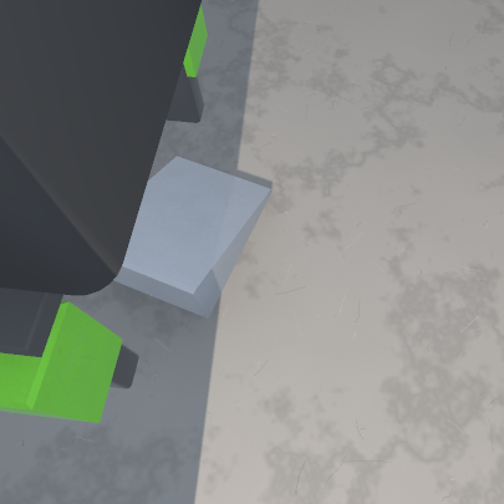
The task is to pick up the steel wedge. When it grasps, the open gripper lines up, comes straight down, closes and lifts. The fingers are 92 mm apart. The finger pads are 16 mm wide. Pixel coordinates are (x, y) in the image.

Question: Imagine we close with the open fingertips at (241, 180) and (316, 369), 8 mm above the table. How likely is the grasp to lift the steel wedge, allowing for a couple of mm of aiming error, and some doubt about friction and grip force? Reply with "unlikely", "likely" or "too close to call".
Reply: unlikely
